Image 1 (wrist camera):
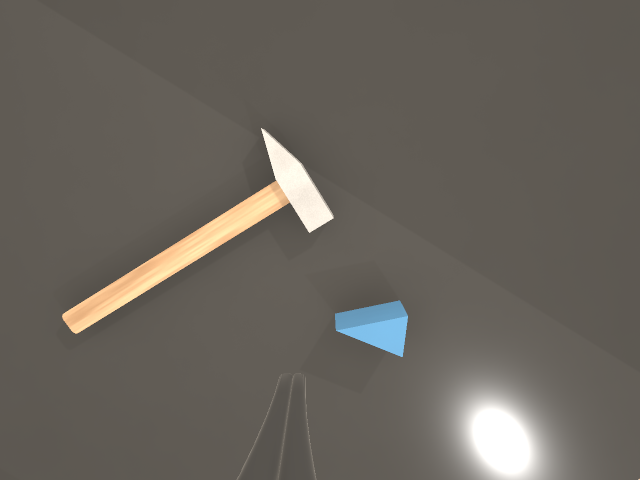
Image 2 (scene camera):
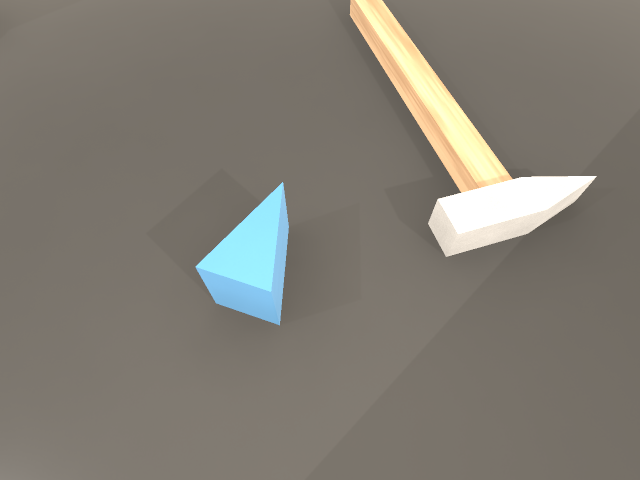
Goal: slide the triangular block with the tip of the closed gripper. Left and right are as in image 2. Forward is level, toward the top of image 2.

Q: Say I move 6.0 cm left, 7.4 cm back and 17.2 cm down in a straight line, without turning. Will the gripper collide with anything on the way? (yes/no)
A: no
